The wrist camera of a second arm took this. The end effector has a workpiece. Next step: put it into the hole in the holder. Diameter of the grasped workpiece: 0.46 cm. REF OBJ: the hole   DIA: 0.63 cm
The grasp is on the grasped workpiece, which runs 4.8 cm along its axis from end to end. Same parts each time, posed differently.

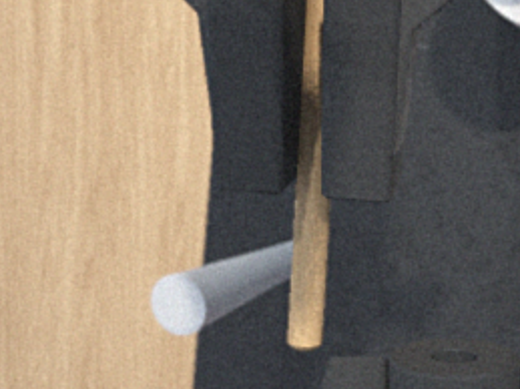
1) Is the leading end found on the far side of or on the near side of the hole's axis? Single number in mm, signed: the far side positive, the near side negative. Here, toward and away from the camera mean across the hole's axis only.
4
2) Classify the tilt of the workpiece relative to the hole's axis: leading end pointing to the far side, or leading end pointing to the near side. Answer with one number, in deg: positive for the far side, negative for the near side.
-1.1
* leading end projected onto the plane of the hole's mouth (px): x=304, y=348

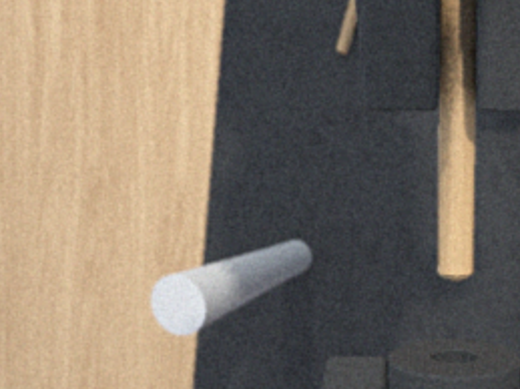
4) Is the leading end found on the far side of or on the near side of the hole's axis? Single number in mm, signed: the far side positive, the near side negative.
0
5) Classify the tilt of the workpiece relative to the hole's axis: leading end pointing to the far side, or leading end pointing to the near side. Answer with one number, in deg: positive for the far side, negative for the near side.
0.0
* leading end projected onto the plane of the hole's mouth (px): x=454, y=355

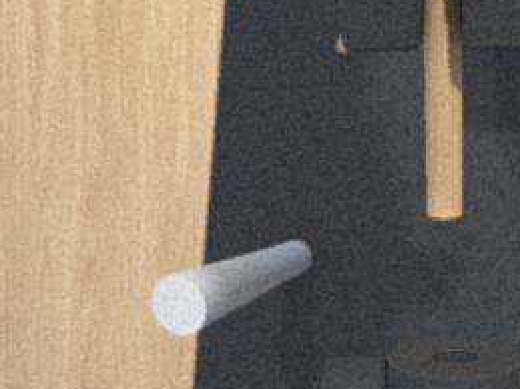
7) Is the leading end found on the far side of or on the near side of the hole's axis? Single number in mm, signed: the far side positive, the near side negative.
0
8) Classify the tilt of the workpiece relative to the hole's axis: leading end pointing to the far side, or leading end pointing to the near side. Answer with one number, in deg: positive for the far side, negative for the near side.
8.6
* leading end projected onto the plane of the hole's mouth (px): x=442, y=355

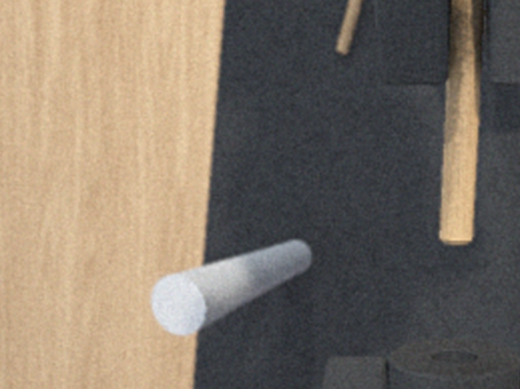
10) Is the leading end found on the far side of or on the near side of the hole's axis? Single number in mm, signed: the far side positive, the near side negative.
7
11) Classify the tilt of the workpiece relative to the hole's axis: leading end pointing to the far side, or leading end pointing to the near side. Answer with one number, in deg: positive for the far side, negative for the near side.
0.1
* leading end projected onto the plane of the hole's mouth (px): x=454, y=341

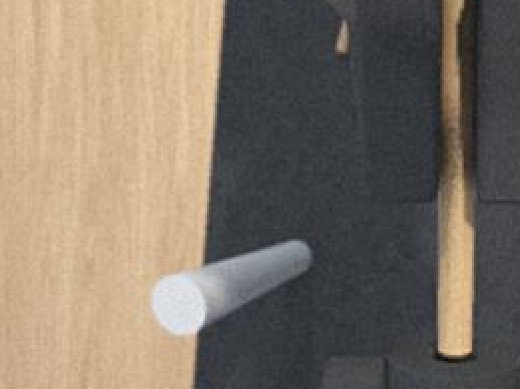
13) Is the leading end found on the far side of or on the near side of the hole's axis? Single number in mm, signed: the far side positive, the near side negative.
0
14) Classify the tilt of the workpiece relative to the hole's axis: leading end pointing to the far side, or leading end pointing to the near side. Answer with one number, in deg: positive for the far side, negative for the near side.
0.0
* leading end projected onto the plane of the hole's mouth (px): x=454, y=355

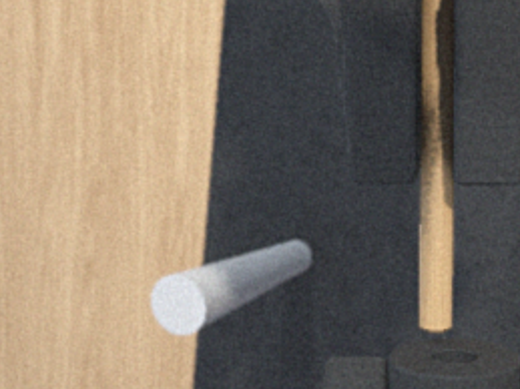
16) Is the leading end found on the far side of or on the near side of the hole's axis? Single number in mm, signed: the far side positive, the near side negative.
6
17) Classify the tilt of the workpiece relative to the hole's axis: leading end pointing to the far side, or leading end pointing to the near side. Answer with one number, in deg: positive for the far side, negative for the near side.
0.0
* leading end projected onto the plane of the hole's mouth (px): x=435, y=343

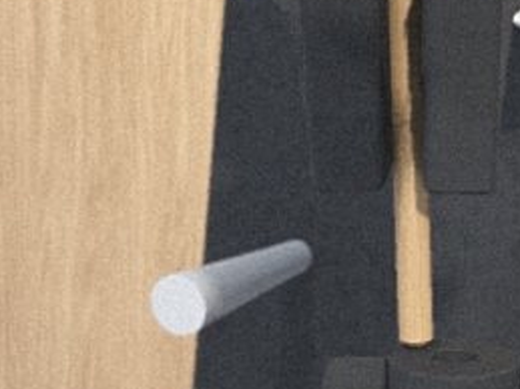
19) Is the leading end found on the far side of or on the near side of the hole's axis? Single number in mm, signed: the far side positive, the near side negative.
2
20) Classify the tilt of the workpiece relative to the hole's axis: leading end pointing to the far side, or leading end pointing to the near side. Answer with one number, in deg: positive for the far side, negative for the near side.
-0.2
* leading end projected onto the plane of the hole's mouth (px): x=416, y=350

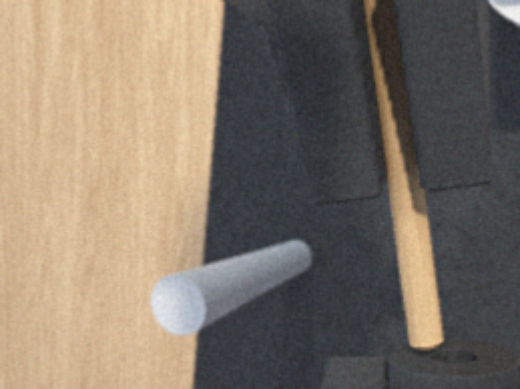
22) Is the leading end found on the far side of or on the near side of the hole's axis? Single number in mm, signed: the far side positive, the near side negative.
0
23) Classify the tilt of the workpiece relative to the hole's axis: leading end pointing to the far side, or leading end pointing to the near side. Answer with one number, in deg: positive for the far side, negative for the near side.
0.6
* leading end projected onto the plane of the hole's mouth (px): x=427, y=355
